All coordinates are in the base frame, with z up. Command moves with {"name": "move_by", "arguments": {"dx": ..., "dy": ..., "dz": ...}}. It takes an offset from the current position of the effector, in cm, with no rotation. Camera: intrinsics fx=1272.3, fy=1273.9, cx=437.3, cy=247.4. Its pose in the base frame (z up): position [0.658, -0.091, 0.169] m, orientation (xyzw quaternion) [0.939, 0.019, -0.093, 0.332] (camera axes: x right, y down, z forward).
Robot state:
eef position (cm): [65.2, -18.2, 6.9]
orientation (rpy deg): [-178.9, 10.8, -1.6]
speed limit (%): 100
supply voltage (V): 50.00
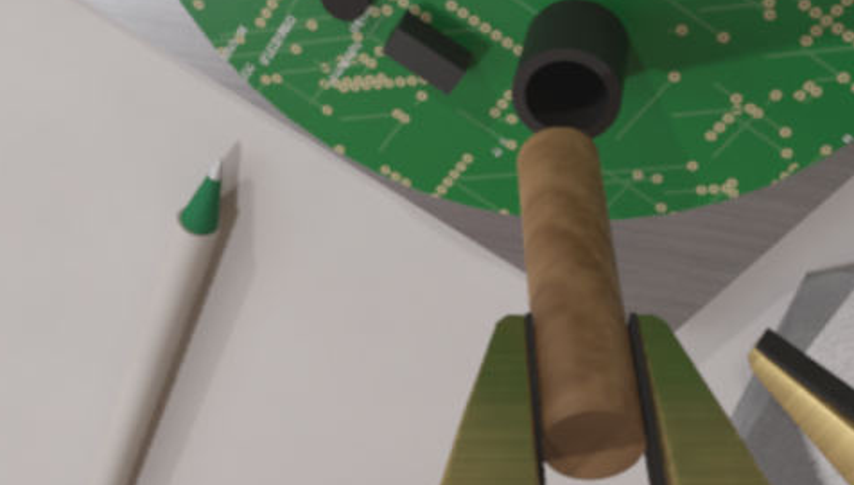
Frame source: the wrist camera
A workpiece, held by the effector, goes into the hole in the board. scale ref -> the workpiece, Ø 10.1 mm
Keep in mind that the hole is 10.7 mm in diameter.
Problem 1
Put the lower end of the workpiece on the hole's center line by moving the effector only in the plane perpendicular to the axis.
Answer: {"name": "move_by", "arguments": {"dx": 0.0, "dy": 0.4, "dz": 0.0}}

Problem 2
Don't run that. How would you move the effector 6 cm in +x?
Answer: {"name": "move_by", "arguments": {"dx": 6.0, "dy": 0.0, "dz": 0.0}}
